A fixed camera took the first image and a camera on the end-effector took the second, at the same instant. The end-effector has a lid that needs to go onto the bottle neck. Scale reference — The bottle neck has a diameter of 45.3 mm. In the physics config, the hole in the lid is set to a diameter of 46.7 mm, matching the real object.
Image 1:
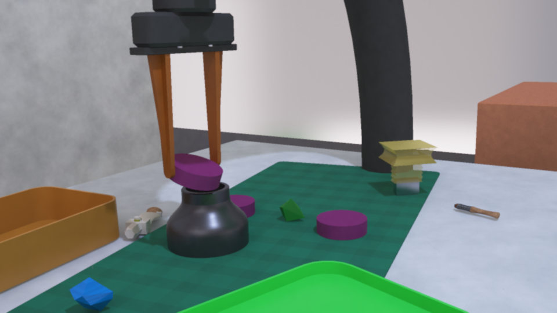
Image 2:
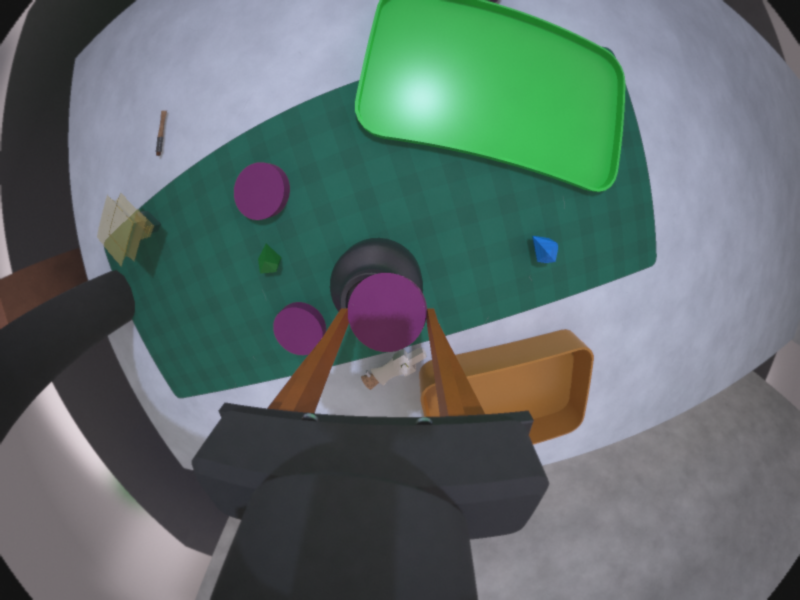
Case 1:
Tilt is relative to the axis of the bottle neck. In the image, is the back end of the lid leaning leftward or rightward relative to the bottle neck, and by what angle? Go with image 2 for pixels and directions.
Leftward, 12°
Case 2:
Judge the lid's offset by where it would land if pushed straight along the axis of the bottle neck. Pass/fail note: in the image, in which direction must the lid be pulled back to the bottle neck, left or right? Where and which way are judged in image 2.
Left
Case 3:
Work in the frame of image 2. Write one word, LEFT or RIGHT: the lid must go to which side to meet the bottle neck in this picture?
LEFT
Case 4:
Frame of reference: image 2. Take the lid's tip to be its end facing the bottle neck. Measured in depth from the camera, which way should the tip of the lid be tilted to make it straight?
Toward the camera
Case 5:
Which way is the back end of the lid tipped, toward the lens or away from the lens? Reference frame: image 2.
Toward the lens
